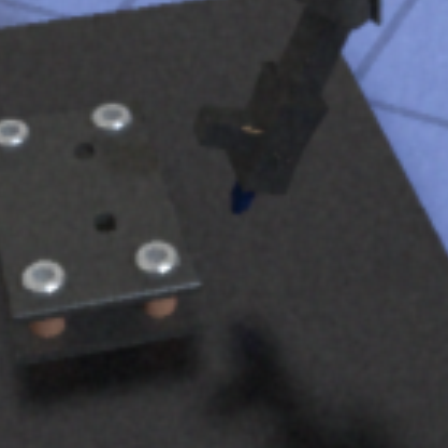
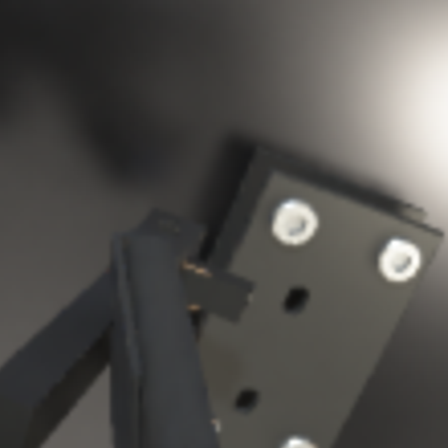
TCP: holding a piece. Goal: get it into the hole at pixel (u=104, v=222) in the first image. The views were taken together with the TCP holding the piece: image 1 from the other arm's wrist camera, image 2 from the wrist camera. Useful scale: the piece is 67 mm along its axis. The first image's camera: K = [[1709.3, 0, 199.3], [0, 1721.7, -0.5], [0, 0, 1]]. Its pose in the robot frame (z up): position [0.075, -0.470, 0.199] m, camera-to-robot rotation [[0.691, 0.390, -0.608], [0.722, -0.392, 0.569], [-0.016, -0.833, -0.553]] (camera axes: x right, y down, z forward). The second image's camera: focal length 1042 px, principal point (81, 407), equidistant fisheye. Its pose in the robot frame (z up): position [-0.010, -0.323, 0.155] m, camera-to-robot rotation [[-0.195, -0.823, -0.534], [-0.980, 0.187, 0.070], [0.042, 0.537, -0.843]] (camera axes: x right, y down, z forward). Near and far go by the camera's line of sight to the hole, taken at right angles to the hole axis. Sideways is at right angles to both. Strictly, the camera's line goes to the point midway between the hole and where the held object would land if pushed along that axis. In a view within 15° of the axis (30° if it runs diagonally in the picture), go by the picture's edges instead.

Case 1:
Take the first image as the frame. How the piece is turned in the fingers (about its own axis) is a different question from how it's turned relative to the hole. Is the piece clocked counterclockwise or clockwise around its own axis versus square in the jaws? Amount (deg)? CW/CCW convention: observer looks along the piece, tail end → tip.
Can't tell exactly from this view: somewhere between 28.0° clockwise and 8.0° counterclockwise. I'd look again from closer, or from another side.

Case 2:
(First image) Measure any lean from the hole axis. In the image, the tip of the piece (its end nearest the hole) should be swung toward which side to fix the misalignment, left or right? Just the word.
right

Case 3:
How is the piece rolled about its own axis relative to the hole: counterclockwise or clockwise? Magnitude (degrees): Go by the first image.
Can't tell exactly from this view: probably between 11.0° clockwise and 25.0° counterclockwise. A closer look or another angle would help.

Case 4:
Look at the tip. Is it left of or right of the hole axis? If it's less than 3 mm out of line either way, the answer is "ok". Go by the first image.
right

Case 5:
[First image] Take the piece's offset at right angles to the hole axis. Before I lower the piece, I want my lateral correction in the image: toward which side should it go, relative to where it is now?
The left.

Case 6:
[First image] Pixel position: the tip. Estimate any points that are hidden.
(234, 210)

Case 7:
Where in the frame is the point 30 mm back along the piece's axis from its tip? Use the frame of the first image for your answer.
(310, 55)

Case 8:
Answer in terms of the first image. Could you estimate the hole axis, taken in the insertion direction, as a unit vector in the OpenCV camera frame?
[0.02, 0.83, 0.55]

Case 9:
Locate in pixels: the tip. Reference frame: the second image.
(181, 239)

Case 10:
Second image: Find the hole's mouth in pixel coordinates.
(295, 300)

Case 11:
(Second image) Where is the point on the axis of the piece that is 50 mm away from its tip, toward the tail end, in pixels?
(64, 361)

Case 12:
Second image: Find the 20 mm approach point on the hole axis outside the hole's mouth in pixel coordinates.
(330, 372)

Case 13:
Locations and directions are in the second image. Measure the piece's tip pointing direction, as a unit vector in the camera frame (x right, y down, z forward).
[0.30, -0.37, 0.88]

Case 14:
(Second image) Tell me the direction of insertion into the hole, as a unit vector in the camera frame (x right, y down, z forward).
[-0.04, -0.54, 0.84]

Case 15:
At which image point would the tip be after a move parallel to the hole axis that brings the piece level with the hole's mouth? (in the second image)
(179, 235)

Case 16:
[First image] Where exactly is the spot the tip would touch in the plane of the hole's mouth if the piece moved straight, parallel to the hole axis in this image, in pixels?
(234, 217)

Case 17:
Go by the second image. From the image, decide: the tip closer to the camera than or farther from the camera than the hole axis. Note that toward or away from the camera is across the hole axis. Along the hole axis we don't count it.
closer

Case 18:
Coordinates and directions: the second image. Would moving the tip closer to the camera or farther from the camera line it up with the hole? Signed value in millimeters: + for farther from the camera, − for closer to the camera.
16.3
